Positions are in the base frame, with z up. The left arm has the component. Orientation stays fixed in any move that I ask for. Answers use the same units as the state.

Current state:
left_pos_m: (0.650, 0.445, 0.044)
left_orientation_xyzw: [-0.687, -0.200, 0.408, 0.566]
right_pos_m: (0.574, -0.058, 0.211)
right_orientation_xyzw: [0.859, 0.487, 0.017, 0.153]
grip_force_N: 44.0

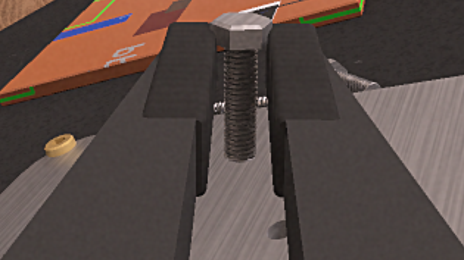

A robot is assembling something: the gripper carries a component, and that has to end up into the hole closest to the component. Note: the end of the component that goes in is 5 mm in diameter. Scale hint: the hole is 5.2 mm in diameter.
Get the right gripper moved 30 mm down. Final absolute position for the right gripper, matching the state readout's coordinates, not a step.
(0.574, -0.058, 0.181)
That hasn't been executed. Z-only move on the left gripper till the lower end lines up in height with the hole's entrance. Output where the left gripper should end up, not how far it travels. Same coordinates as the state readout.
(0.650, 0.445, 0.032)
